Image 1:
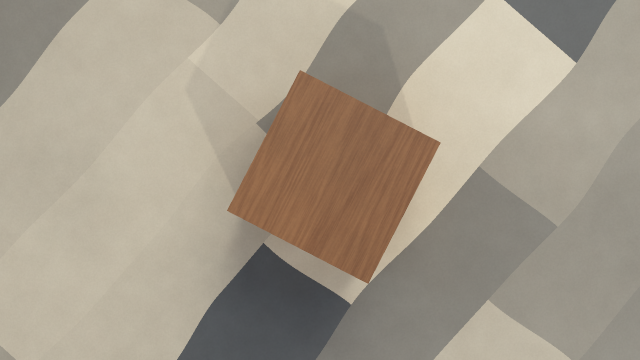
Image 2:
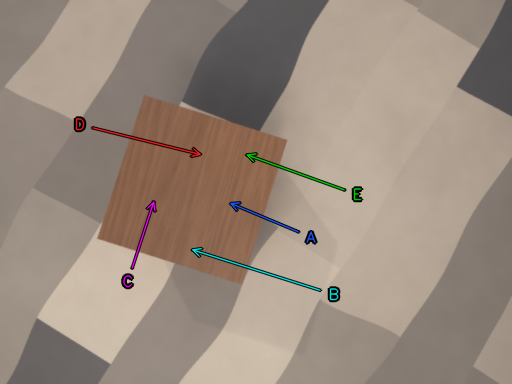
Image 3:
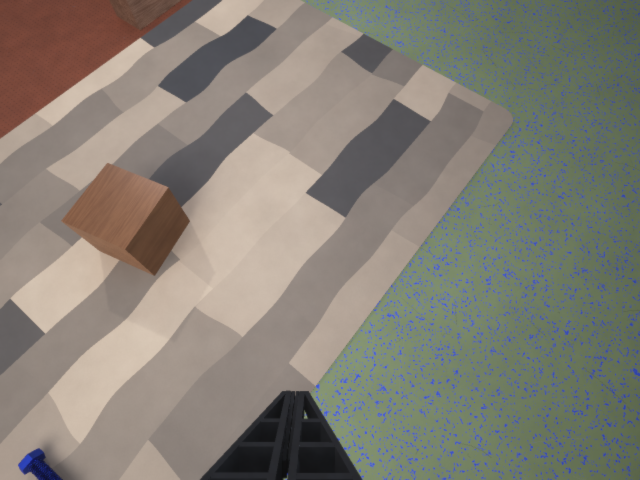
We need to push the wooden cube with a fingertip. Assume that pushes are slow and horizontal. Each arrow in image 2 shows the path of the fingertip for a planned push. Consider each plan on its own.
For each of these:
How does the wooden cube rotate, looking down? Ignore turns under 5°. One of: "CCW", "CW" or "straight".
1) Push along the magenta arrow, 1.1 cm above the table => CW
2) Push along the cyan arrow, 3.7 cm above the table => CW
